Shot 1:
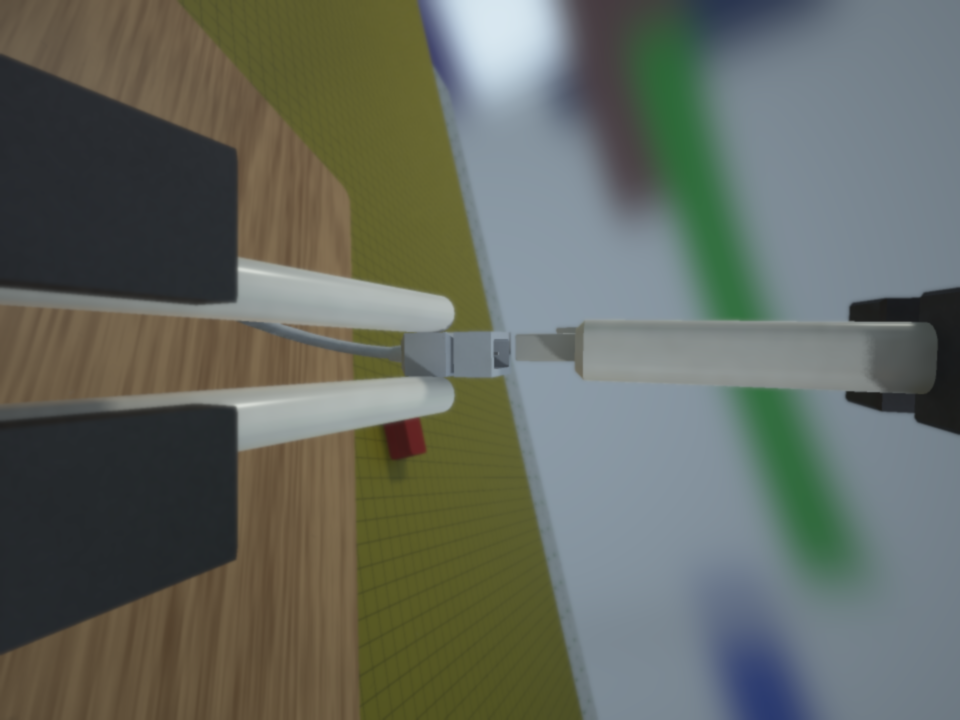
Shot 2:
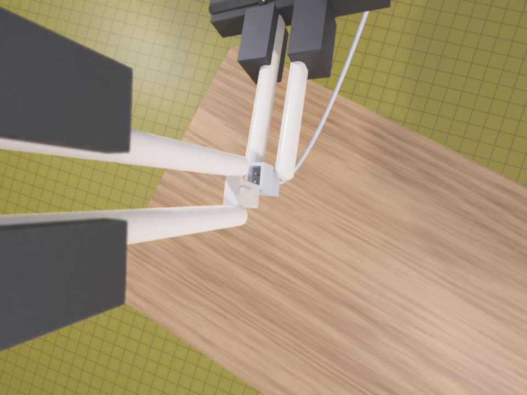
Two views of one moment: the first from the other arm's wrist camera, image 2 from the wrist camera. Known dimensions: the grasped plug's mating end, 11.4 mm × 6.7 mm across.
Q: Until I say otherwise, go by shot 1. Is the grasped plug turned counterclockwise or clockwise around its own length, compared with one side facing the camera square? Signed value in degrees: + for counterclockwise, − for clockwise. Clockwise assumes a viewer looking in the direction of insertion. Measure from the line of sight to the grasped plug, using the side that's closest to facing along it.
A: +1
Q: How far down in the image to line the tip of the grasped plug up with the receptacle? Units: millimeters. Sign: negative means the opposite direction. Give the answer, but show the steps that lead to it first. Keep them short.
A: Tip at (522,347), receptacle at (501,353)
Gap along the axis ≈ 2.3 mm
Pushed straight in, it lands at (513,347)
Its miss has a component of 6.4 px up in the image
Scale that way ≈ 4.04 px/mm
Offset = 6.4 / 4.04 = 1.6 mm
Final answer: +1.6
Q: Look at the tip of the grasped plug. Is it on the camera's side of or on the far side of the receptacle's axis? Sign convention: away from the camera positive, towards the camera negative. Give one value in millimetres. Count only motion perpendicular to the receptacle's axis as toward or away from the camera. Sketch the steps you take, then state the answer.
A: Shot 1: tip at (522,347), receptacle at (501,353)
Shot 2: tip at (252,196), receptacle at (254,177)
Let g be the gap along the axis, d the offset away from shot 1's camera, and s the offset downward in shot 1
s ≈ -1.6 mm
In shot 1 it looks 5.3 mm out along the axis: 0.95 g + 0.31 d = 5.3
In shot 2 it looks 9.3 mm across the axis (down is positive): 0.97 d + 0.25 s = 9.3
Solving: g = 2.3 mm, d = 10.0 mm
Final answer: +10.0
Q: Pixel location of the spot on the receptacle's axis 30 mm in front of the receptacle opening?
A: (632,353)
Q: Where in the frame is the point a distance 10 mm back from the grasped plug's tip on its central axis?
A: (560,346)
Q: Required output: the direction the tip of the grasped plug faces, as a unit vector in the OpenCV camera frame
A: [-0.92, 0.00, 0.39]
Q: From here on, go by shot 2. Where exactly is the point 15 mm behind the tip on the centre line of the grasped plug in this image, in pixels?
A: (237,192)
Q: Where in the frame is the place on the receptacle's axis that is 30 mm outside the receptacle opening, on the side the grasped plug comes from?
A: (221,166)
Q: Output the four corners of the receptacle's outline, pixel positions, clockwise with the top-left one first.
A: (248,165), (261,165), (259,188), (246,188)
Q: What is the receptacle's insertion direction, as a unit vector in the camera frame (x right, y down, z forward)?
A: [0.41, 0.09, 0.91]
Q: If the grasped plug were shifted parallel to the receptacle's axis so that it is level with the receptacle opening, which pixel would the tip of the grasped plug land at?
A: (254,196)
